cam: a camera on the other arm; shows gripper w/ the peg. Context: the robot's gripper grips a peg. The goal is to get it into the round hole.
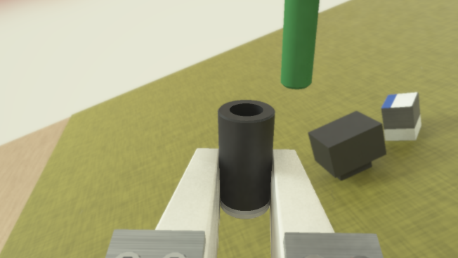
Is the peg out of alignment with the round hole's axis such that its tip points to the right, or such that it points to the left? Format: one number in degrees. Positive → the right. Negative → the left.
0.9
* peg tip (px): (295, 85)
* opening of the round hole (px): (246, 109)
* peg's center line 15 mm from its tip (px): (300, 15)
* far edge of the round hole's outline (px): (247, 103)
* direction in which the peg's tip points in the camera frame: [0.01, 0.83, 0.56]
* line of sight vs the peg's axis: 70.9°
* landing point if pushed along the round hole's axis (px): (293, 109)
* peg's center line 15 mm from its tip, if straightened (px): (301, 15)
